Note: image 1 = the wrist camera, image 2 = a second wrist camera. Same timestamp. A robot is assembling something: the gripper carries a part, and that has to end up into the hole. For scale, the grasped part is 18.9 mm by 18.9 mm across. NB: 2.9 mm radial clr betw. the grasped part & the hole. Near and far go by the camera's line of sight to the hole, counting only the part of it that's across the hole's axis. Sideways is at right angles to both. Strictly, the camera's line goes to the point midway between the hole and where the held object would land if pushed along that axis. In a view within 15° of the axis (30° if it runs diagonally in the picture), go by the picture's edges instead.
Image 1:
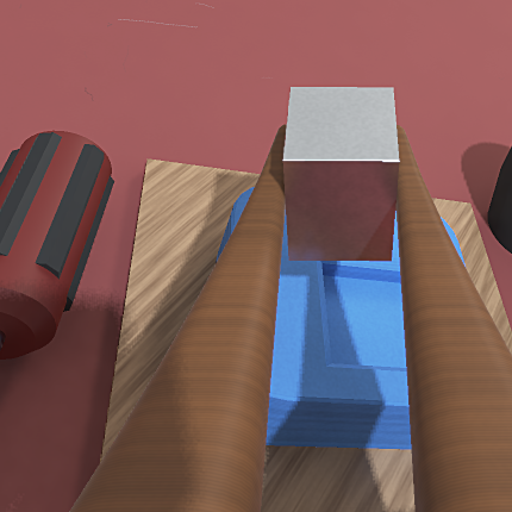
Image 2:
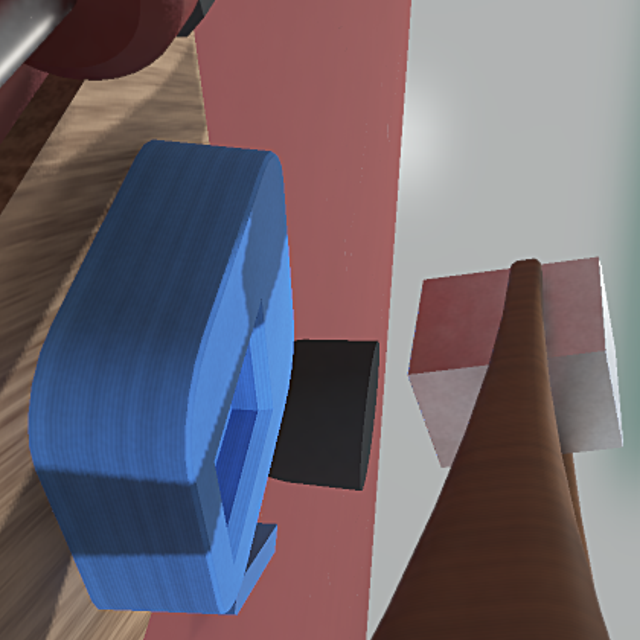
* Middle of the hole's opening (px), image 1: (382, 309)
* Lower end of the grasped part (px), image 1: (340, 220)
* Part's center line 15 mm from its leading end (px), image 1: (341, 166)
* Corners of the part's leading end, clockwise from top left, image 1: (294, 184), (387, 185), (391, 261), (288, 261)
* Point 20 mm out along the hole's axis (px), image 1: (414, 252)
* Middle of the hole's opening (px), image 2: (247, 431)
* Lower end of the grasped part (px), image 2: (431, 372)
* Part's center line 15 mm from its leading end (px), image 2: (535, 359)
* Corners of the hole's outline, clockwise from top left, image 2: (259, 317), (270, 411), (235, 546), (219, 456)
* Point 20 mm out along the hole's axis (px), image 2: (379, 439)
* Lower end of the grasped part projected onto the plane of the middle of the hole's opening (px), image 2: (236, 358)
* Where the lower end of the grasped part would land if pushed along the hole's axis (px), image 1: (302, 303)
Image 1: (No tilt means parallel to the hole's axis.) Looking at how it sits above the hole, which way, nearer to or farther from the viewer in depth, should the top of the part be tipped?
Away from the viewer
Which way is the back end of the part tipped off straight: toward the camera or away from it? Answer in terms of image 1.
The back end is tipped toward the camera.
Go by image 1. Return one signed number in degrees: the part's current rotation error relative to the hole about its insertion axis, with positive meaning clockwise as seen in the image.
6
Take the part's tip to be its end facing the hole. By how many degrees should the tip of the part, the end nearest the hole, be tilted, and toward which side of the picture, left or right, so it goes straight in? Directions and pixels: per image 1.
15° to the left
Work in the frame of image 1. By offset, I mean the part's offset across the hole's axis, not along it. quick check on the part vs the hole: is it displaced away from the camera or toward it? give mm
toward the camera, 9 mm
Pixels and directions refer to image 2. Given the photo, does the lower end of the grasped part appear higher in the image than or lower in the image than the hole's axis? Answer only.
Higher
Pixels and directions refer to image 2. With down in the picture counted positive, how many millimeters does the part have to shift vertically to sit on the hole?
10 mm
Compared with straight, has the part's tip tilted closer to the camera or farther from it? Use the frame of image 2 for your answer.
Farther from the camera.
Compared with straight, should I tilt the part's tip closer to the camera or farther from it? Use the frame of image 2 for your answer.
Closer to the camera.
